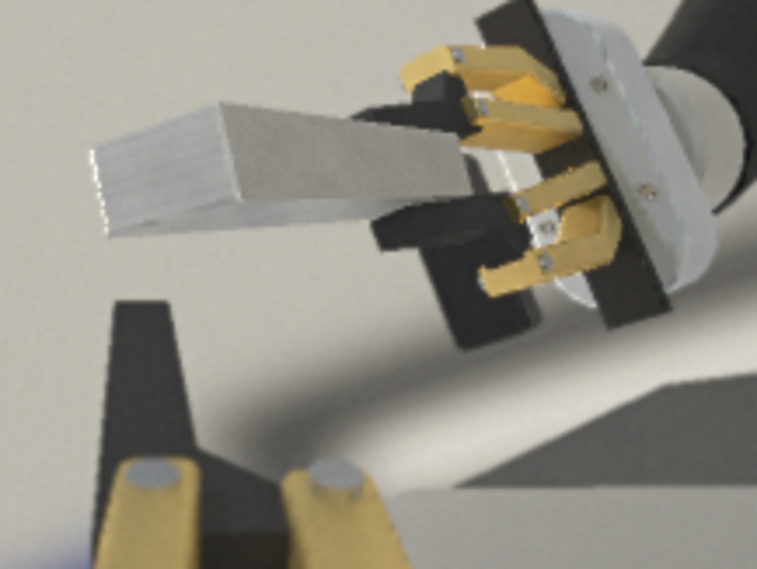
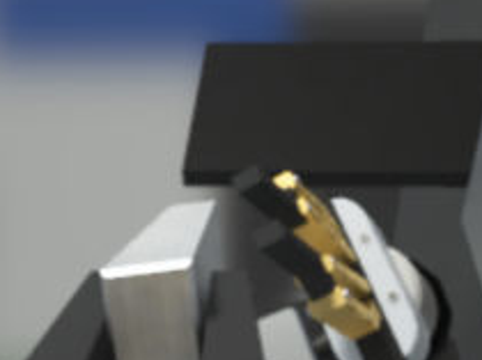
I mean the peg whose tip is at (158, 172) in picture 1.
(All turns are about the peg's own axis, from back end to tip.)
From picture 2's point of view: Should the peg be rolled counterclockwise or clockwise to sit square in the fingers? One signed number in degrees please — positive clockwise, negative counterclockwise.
7
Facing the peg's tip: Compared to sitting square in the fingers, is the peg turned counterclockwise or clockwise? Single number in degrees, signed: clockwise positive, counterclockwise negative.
7
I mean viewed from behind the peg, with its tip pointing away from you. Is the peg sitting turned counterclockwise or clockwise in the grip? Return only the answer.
Counterclockwise
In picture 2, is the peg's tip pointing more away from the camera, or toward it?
Away
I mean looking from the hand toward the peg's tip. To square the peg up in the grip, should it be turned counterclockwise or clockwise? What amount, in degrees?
7 deg clockwise
